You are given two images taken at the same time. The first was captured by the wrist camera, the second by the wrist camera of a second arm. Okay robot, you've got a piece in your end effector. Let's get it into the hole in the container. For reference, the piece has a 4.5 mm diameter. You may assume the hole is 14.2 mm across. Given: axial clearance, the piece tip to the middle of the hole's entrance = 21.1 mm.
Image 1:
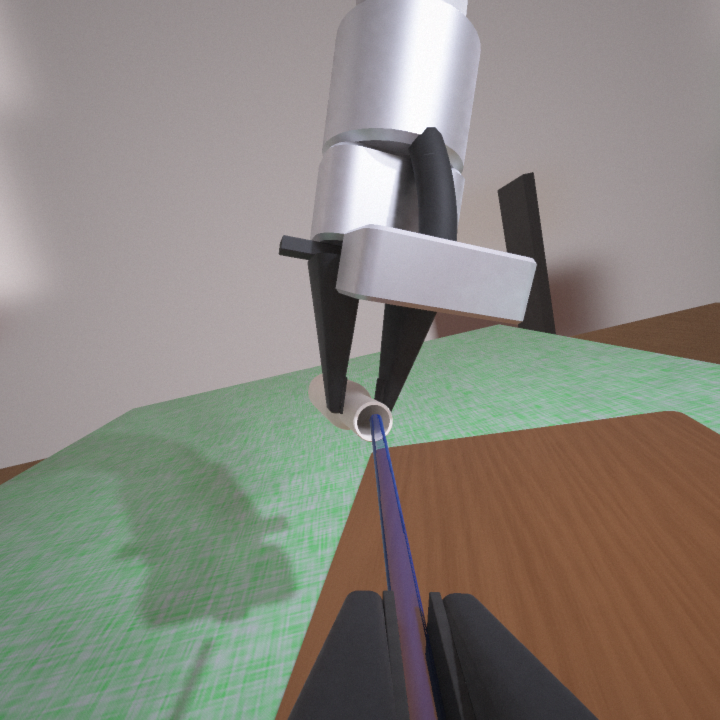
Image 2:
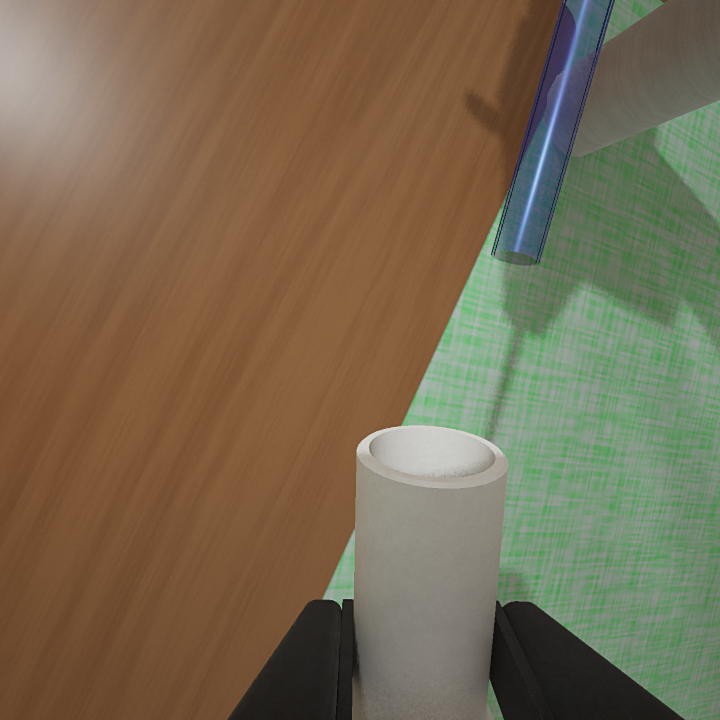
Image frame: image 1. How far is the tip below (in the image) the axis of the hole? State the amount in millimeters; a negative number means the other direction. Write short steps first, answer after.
Tip at (375, 419), hole at (373, 421)
Gap along the axis ≈ 21.1 mm
Pushed straight in, it lands at (360, 410)
Its miss has a component of 12.1 px up in the image
Scale that way ≈ 2.42 px/mm
Offset = 12.1 / 2.42 = 5.0 mm
Final answer: -5.0
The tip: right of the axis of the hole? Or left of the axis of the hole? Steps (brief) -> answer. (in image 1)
Tip at (375, 419), hole at (373, 421)
Gap along the axis ≈ 21.1 mm
Pushed straight in, it lands at (360, 410)
Its miss has a component of 13.2 px left
Scale that way ≈ 2.35 px/mm
Offset = 13.2 / 2.35 = 5.6 mm
Final answer: Left
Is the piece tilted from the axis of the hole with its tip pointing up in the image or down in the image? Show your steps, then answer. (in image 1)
Tip at (375, 419)
50 mm back along its center line: (385, 480)
If it were straight, that would be at (438, 458)
The difference has a component of 19.2 px down in the image
At about 4.16 px/mm, that's 19.2 / 4.16 = 4.6 mm
Its tail end leans asin(4.6 / 50) = 5° that way, so its tip points up in the image
Final answer: Up
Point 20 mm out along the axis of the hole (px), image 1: (389, 432)
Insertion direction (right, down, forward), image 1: [-0.26, -0.04, 0.96]
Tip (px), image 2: (514, 258)
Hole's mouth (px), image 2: (430, 449)
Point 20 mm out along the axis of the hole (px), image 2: (440, 270)
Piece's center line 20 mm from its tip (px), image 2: (575, 46)
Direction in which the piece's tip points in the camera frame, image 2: [-0.26, 0.96, 0.05]
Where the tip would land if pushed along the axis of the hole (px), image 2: (496, 466)
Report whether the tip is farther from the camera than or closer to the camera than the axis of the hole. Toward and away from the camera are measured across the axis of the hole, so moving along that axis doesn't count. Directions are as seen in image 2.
Closer
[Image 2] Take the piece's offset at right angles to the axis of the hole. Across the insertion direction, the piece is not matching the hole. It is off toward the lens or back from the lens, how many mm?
Toward the lens, 2.5 mm.
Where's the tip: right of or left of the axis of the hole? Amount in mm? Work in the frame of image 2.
Right, 7.1 mm
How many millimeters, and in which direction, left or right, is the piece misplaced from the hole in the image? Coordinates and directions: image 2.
7.1 mm, right
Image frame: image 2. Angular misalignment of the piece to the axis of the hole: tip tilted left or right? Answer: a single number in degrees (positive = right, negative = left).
-11
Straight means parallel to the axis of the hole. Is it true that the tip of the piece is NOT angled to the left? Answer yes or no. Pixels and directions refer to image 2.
no
